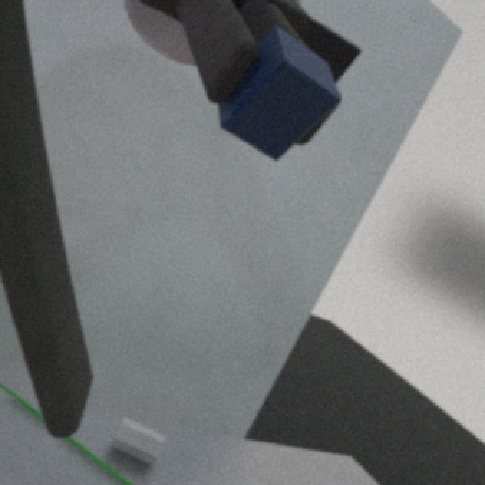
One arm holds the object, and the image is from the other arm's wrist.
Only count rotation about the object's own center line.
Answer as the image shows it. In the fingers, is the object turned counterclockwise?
no
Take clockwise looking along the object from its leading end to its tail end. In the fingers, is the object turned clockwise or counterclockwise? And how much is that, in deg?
clockwise, 4.8°
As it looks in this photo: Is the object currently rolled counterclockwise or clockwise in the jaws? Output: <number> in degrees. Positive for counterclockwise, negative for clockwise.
-4.8
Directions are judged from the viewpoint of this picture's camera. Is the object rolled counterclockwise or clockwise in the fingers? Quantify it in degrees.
clockwise, 4.8°
